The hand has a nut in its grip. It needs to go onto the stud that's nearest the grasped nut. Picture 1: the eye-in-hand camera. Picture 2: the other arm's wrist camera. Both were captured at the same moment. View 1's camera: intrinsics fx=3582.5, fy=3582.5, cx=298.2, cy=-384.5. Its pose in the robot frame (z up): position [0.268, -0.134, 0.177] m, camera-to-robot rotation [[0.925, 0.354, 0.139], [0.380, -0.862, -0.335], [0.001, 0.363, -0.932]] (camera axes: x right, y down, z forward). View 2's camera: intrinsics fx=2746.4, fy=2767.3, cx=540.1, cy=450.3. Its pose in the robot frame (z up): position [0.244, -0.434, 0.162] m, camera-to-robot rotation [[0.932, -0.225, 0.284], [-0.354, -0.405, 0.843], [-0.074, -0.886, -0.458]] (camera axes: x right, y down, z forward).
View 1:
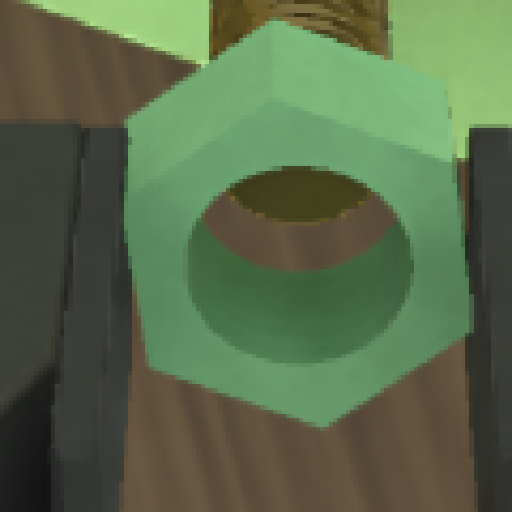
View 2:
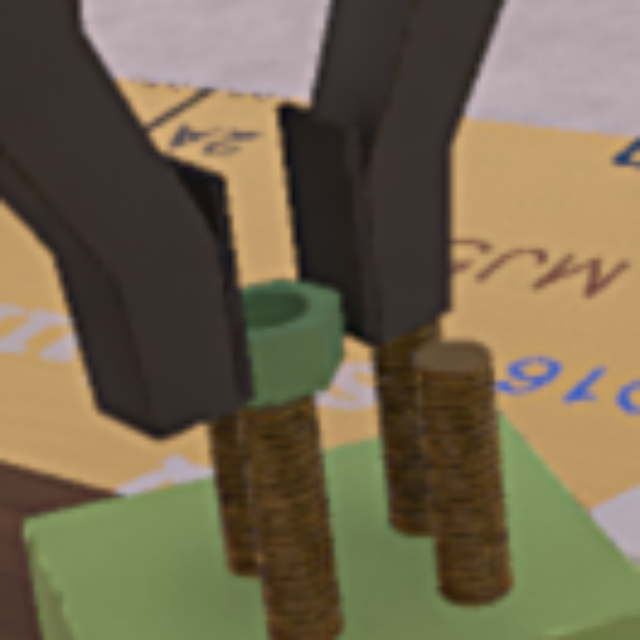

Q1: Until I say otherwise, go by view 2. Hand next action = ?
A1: It's lined up and straight, so slide it straight on.
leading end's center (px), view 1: [298, 176]
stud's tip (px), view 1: [299, 145]
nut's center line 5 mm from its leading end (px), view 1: [298, 242]
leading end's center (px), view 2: [272, 374]
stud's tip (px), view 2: [275, 396]
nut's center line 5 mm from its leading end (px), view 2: [266, 326]
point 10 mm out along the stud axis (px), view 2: [262, 300]
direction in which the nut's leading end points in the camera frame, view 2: [0.07, 0.89, 0.46]
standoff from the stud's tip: 2.3 mm
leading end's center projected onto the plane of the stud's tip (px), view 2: [275, 396]
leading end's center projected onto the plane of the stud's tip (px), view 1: [298, 148]
